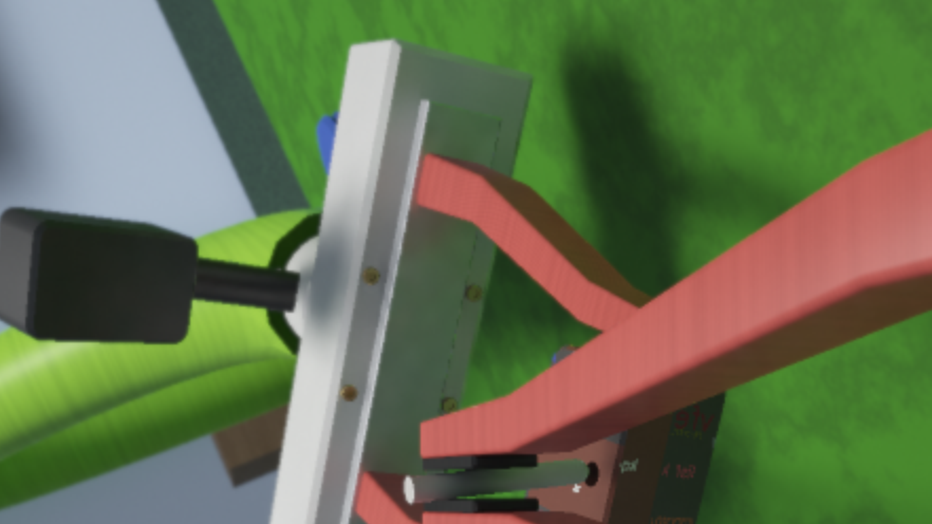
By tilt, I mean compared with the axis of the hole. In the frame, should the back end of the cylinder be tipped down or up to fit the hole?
up
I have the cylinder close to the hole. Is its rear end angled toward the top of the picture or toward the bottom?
Bottom
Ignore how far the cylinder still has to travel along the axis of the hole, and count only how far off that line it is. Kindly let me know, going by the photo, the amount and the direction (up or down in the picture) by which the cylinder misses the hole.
Up, 0.6 mm
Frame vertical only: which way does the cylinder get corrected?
Toward the bottom
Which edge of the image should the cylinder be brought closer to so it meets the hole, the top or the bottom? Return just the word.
bottom
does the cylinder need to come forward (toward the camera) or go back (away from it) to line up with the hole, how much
back, 4.3 mm
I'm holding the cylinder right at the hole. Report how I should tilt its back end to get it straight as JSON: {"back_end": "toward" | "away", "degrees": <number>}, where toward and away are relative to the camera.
{"back_end": "toward", "degrees": 6}
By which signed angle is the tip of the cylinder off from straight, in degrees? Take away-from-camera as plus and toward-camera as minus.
-6°
